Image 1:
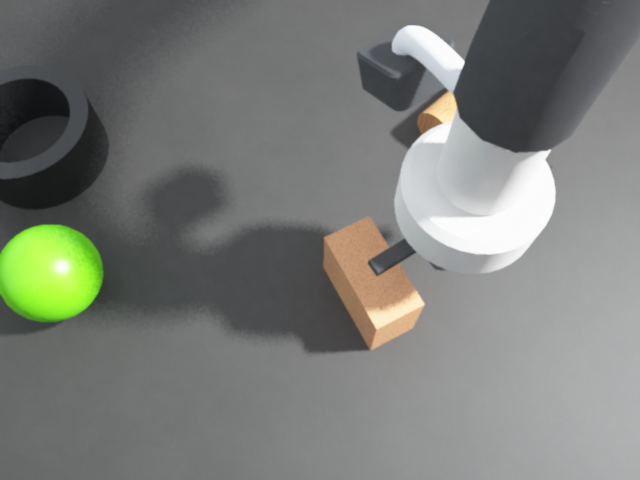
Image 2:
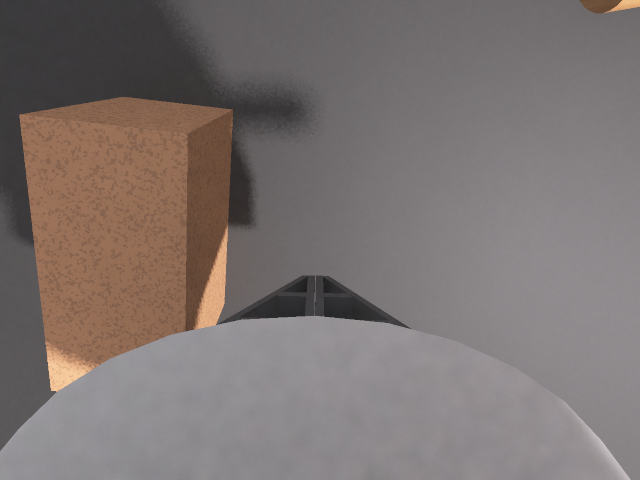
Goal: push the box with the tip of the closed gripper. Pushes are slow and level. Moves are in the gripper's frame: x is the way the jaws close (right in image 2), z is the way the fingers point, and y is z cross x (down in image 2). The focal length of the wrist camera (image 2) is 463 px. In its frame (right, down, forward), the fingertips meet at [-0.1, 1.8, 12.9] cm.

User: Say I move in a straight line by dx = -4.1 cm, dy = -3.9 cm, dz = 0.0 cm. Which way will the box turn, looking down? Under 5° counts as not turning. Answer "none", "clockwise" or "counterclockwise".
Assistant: counterclockwise

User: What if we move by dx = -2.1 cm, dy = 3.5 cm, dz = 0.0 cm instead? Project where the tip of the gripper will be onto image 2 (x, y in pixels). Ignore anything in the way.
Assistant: [243, 402]

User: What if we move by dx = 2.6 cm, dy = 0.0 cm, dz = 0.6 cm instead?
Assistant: [404, 294]
